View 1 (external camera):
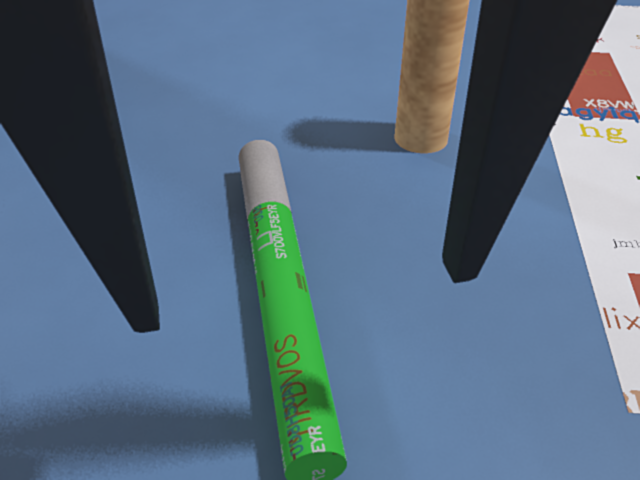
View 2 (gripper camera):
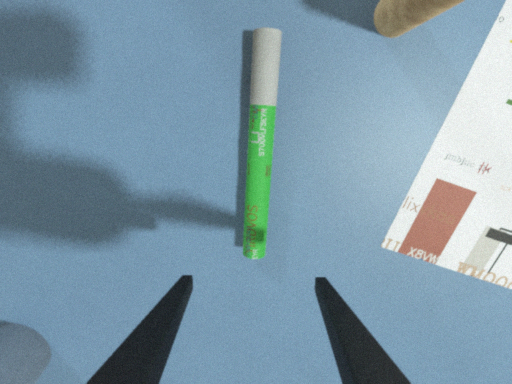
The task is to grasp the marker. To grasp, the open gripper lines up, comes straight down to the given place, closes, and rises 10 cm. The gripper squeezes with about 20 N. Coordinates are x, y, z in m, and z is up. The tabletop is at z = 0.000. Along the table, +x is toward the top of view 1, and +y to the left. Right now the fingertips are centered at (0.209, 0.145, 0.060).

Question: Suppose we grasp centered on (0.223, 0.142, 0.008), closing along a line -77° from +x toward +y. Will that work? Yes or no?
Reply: Yes
